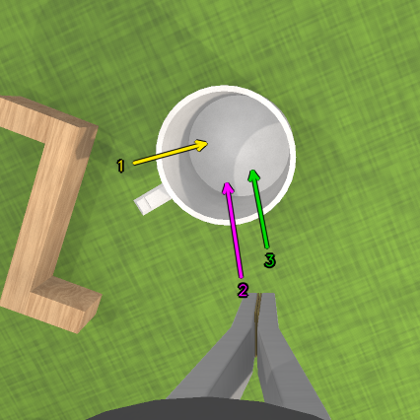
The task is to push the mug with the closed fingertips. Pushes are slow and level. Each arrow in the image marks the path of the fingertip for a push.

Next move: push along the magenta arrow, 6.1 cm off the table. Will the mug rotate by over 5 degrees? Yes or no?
No
